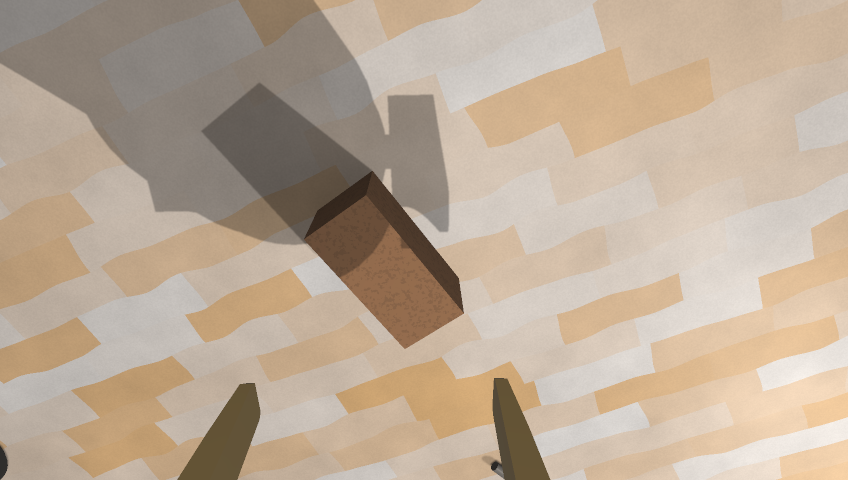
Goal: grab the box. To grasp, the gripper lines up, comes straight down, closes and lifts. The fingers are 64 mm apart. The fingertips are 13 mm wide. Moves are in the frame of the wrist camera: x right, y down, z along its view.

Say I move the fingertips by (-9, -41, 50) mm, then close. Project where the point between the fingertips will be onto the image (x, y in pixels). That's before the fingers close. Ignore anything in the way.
(363, 244)

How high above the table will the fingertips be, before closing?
23 mm

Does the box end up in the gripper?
Yes.
